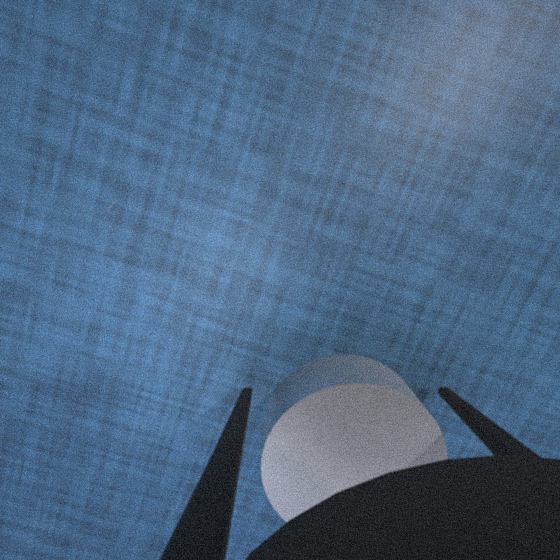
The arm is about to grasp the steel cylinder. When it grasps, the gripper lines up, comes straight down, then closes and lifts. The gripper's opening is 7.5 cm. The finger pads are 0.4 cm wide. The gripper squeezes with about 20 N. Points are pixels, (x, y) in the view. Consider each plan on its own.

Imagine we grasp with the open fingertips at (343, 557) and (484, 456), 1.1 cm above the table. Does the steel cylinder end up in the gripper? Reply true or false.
false

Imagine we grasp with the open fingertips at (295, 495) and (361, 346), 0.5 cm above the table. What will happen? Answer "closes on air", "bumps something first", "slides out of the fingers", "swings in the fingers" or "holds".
holds
